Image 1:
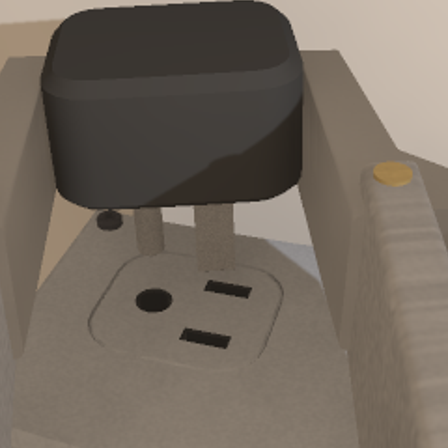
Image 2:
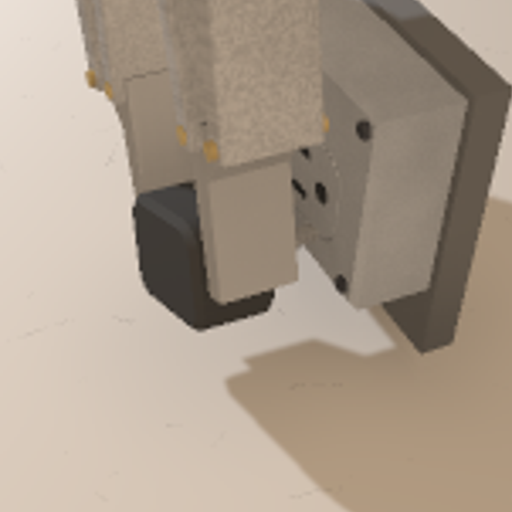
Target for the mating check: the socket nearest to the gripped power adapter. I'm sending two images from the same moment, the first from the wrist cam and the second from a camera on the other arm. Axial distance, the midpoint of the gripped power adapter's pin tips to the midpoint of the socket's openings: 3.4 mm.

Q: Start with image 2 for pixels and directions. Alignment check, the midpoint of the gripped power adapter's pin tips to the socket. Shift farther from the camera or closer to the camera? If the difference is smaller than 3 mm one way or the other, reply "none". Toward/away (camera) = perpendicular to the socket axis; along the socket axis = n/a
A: Closer

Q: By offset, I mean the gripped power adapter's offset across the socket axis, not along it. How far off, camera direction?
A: 5 mm too far from the camera.

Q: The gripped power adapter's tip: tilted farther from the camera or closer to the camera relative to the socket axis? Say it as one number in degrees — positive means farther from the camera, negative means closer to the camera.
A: 2

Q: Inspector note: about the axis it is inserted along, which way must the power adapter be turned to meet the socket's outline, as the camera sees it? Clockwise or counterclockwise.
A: clockwise

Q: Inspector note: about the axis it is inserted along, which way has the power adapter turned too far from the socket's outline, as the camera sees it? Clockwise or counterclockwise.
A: counterclockwise
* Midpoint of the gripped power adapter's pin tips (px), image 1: (185, 247)
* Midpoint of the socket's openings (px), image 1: (187, 307)
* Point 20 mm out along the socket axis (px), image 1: (183, 209)
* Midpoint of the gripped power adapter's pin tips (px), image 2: (302, 226)
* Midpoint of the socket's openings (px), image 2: (310, 180)
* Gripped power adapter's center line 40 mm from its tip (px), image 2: (164, 262)
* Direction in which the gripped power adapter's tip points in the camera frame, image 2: [0.89, -0.27, 0.37]
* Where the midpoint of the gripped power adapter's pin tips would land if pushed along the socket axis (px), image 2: (313, 223)
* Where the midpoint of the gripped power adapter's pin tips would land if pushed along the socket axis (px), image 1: (185, 262)

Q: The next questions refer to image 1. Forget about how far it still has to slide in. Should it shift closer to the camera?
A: Yes

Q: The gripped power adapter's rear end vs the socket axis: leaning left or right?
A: Left

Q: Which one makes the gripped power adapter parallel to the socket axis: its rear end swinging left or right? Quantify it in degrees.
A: Right, 2°

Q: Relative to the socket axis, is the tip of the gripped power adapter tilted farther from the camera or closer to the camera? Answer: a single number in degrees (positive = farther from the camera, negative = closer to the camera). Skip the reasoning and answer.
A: 1

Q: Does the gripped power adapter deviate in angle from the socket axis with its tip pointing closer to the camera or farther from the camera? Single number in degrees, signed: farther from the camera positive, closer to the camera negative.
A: 1
